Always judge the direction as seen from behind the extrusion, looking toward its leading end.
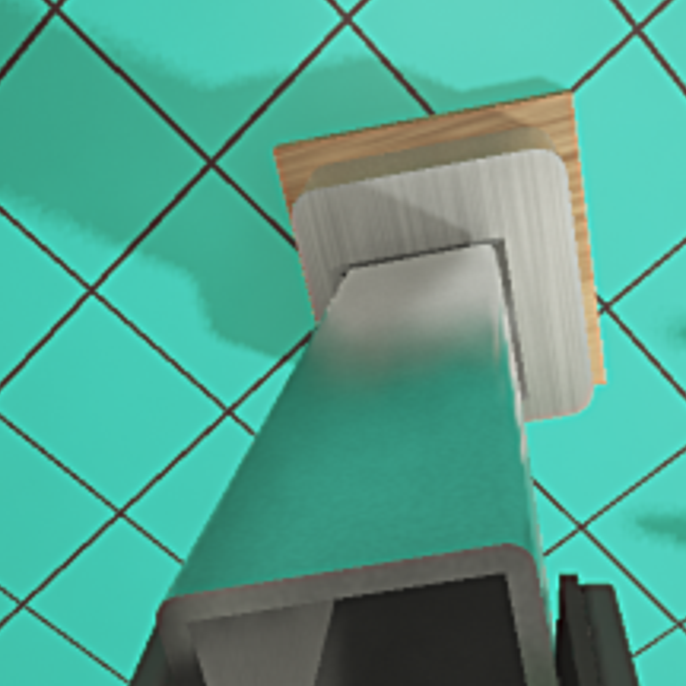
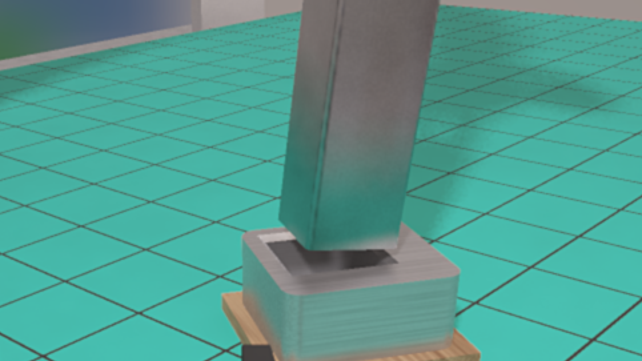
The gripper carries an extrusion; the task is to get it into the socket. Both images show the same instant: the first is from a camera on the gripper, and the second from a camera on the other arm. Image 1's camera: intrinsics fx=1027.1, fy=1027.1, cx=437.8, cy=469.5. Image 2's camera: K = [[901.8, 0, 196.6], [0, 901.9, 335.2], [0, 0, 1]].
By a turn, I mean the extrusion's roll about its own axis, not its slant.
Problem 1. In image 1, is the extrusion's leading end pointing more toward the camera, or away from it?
Away

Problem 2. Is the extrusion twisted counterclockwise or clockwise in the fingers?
Counterclockwise

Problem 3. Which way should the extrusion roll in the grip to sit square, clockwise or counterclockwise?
Clockwise
